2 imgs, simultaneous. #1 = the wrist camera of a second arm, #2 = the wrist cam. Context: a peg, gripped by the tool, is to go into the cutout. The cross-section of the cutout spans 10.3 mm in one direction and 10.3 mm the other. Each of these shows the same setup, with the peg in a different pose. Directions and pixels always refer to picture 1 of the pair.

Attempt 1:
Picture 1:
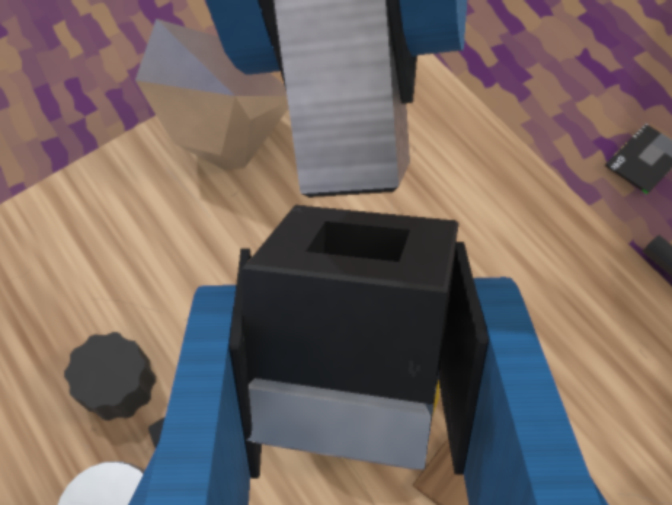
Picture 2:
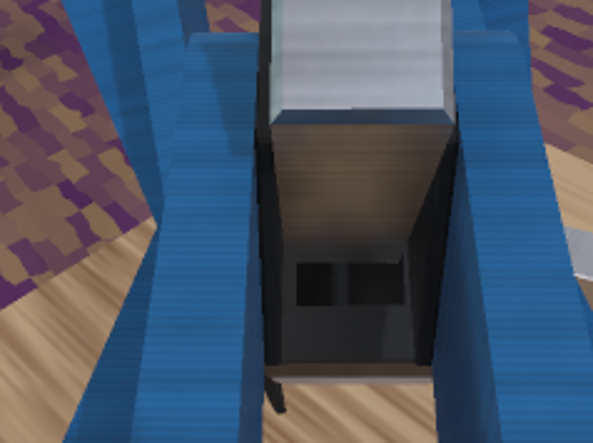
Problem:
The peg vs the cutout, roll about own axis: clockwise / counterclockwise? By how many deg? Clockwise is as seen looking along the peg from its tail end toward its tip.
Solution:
0°
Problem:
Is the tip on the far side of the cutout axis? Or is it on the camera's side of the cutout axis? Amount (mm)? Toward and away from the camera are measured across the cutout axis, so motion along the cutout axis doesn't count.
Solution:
2.4 mm to the camera's side
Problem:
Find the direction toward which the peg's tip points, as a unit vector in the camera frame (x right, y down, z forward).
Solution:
[0.13, 0.88, 0.45]

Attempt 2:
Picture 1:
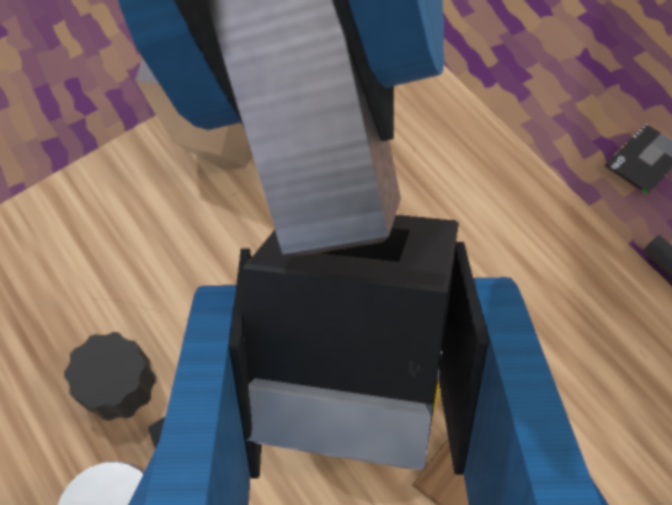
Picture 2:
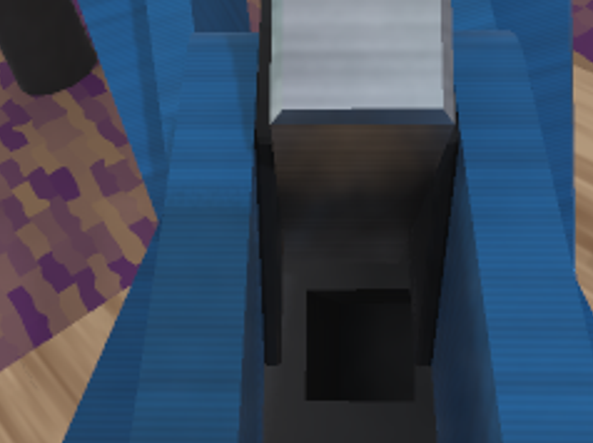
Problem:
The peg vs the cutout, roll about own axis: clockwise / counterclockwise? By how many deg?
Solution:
1° counterclockwise
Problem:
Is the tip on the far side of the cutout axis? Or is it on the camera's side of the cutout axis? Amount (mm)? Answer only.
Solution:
11.7 mm to the camera's side
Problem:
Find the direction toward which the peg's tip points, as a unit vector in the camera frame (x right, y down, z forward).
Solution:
[0.26, 0.85, 0.46]
